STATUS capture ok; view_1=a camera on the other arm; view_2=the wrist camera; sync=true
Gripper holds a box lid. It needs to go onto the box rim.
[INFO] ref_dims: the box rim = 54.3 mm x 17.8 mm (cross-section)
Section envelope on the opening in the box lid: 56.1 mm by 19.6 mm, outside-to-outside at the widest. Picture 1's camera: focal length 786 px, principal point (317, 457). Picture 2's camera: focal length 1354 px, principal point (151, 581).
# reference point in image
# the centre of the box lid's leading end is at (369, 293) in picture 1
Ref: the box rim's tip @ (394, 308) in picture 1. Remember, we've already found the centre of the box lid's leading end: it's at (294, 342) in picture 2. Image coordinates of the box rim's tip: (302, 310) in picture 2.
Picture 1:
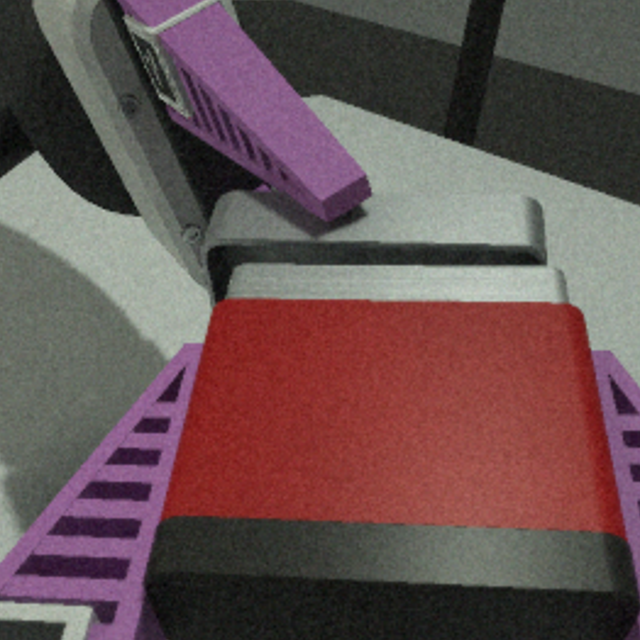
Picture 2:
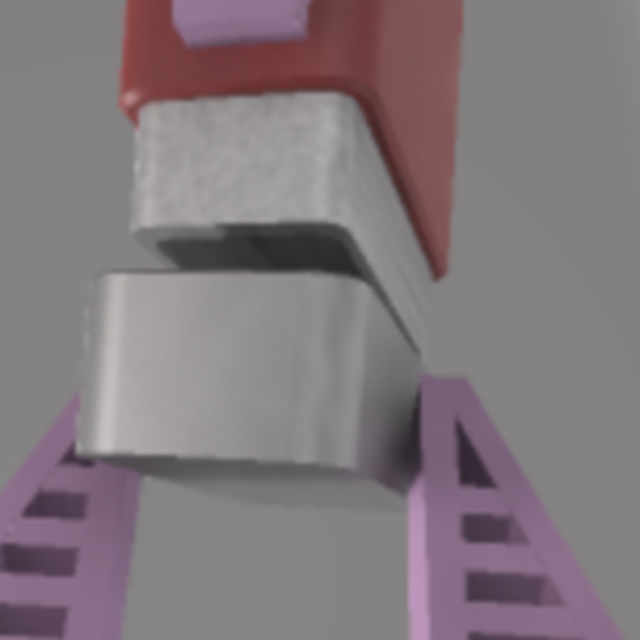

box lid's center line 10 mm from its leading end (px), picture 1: (373, 257)
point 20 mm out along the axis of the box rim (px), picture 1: (396, 236)
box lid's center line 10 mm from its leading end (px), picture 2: (286, 450)
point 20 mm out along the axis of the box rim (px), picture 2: (289, 517)
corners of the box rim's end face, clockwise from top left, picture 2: (121, 227), (343, 219), (429, 369), (276, 368)
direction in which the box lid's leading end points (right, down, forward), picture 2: [0.08, -1.00, -0.01]
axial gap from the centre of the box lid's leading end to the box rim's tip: 4.1 mm
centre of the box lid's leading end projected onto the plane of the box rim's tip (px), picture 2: (297, 298)
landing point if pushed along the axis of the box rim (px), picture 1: (368, 309)
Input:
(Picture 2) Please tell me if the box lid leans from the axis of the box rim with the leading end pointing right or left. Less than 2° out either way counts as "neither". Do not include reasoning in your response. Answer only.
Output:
neither
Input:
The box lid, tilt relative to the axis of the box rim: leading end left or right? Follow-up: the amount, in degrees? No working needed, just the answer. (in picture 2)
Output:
right, 1°
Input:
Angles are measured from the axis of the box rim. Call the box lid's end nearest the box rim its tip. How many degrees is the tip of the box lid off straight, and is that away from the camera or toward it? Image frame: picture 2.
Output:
3°, toward the camera
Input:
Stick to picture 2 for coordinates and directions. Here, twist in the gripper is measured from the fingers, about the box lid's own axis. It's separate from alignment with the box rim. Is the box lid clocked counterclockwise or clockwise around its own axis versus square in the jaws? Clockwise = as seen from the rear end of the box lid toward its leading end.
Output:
counterclockwise
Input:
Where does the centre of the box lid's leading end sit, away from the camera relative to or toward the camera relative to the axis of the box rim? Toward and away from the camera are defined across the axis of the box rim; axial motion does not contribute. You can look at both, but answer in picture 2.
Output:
toward
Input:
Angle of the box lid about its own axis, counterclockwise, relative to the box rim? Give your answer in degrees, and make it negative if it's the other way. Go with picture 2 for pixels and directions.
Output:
-1
